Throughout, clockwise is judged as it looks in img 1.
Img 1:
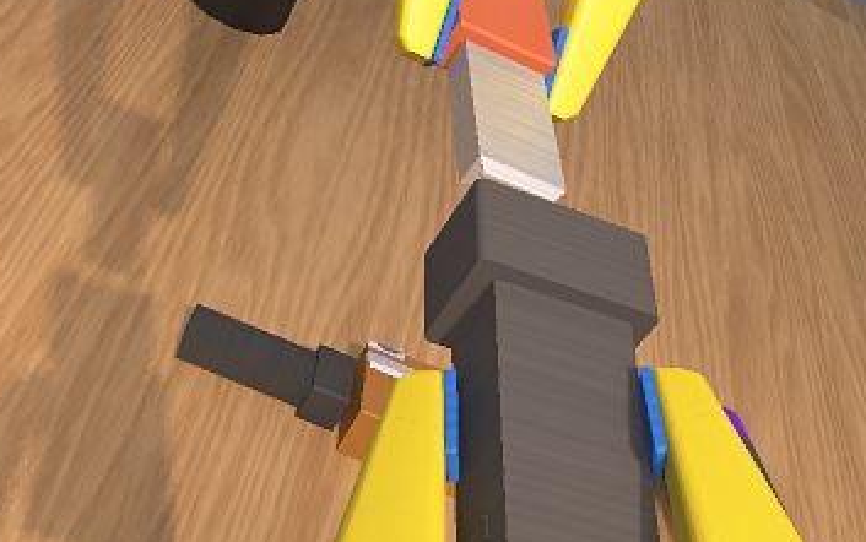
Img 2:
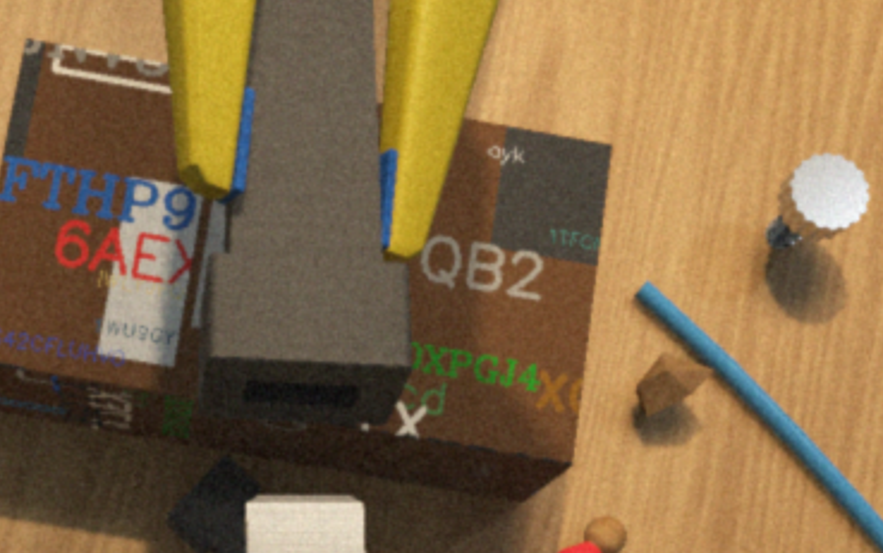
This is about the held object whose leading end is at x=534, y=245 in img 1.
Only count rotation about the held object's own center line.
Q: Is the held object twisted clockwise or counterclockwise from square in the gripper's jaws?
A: clockwise
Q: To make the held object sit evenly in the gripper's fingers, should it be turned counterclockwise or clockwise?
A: counterclockwise
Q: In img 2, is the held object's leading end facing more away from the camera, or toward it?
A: toward
